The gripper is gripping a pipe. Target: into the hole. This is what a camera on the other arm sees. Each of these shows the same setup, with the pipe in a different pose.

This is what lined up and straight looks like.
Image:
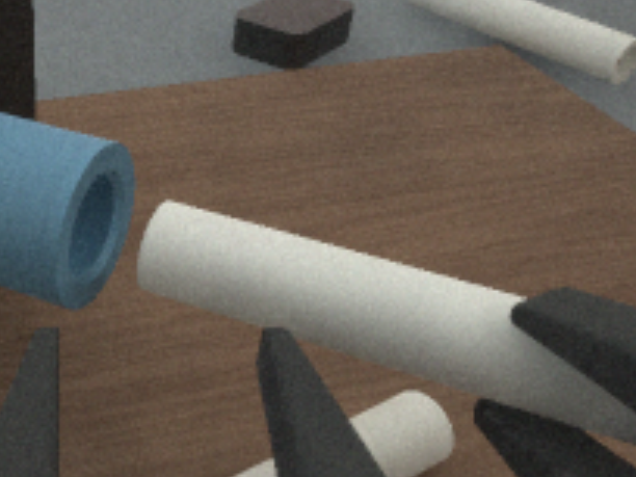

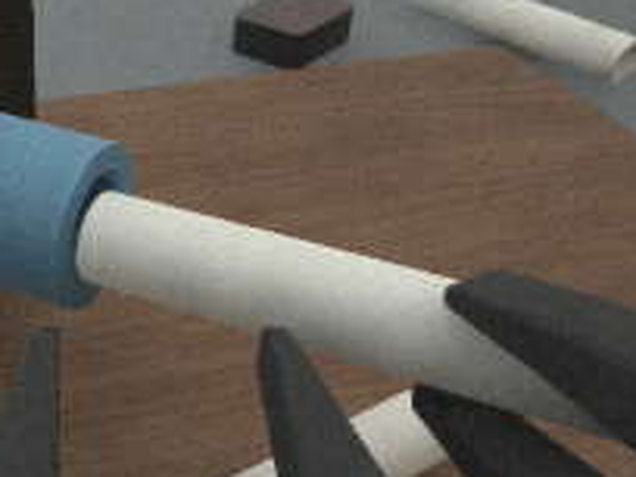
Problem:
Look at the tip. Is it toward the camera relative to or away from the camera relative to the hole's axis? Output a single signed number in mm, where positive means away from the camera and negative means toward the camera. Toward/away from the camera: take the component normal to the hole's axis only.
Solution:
-5.1
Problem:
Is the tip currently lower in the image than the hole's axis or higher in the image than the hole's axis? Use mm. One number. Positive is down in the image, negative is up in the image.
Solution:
1.4
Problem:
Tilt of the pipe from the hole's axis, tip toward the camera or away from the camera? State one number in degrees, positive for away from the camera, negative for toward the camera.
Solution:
2
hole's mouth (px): [97, 228]

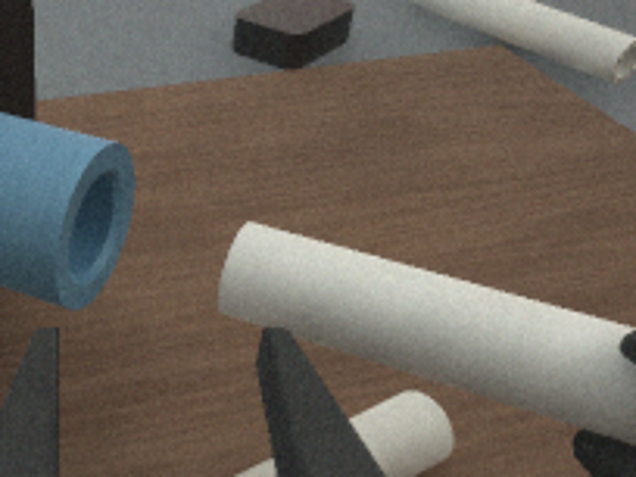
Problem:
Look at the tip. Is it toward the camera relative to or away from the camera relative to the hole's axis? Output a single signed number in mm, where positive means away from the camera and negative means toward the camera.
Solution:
0.7
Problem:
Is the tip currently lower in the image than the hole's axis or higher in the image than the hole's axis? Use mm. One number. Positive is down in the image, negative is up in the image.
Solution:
-0.2
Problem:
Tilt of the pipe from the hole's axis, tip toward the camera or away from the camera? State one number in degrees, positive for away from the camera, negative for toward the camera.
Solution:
0
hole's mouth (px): [97, 228]

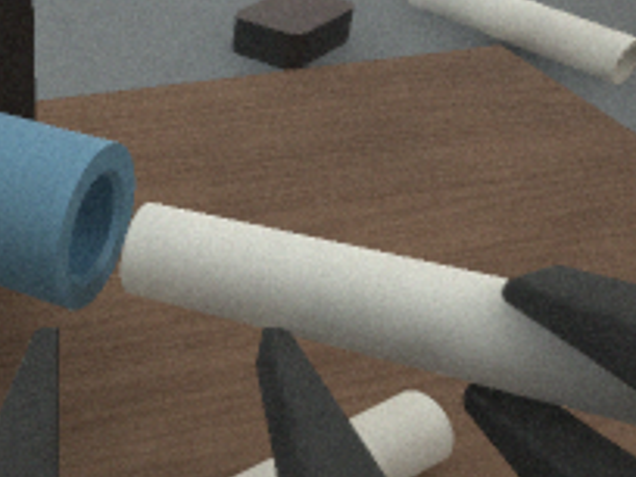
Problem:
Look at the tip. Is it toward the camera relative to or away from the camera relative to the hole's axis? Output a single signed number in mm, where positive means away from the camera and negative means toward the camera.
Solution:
-2.0
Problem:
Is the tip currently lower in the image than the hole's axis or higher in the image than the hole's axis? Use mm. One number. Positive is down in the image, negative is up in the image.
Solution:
1.3
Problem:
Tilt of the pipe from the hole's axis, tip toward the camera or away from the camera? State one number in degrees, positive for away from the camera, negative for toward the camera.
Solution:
2
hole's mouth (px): [97, 228]

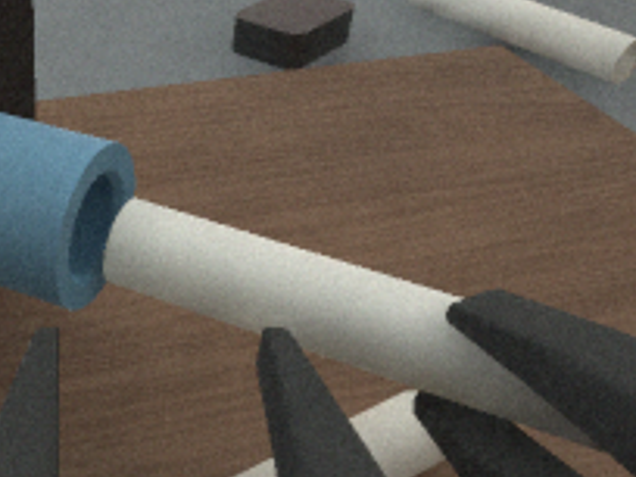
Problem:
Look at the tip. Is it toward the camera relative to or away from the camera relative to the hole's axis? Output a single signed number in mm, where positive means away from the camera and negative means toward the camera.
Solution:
7.2
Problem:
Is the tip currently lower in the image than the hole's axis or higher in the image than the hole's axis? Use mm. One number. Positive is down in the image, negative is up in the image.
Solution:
0.9
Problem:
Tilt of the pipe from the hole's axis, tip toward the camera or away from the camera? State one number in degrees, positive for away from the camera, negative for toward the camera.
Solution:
-1
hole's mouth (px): [97, 228]

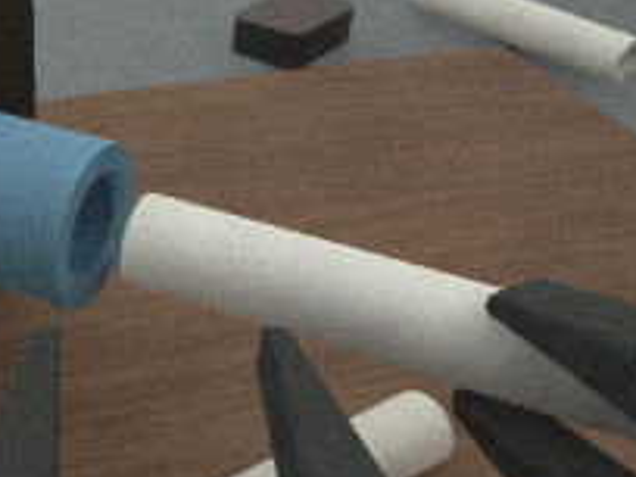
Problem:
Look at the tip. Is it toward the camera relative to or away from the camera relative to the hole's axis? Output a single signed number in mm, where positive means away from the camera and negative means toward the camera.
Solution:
0.4
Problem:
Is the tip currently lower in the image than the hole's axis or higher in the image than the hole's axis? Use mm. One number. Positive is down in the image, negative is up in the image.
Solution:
-0.6
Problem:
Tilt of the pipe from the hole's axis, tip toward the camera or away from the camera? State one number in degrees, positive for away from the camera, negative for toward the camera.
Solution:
0
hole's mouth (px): [97, 228]

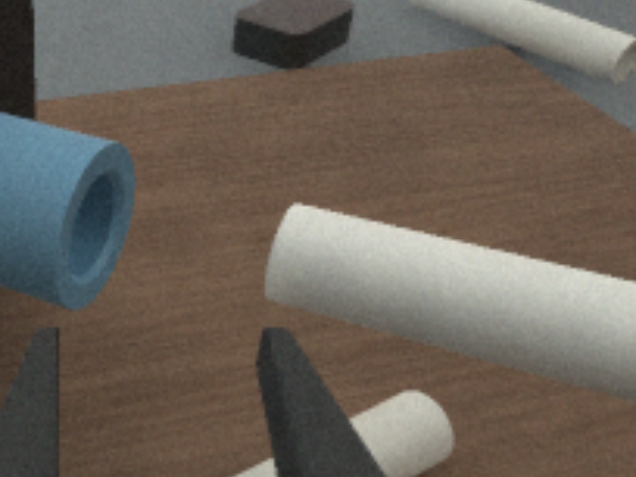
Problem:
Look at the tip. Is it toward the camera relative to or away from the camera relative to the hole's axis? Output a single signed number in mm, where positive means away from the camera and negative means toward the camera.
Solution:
-3.1
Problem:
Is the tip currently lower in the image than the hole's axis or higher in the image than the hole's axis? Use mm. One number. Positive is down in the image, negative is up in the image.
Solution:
-5.3
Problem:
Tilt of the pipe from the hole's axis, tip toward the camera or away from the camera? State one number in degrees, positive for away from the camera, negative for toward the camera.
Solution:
2
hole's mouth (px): [97, 228]

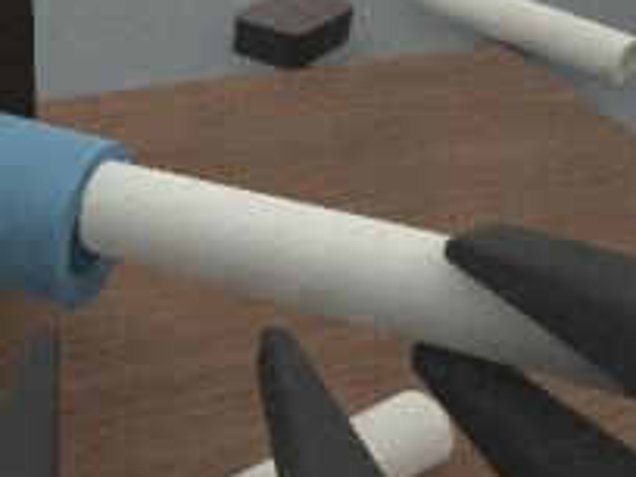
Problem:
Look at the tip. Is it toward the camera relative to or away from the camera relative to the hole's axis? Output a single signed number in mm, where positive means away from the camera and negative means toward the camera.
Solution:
-2.5
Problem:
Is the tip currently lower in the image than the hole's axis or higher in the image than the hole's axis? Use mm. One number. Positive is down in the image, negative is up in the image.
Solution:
-4.3
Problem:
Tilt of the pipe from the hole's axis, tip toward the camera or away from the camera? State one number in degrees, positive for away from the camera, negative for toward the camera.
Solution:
4
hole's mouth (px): [97, 228]
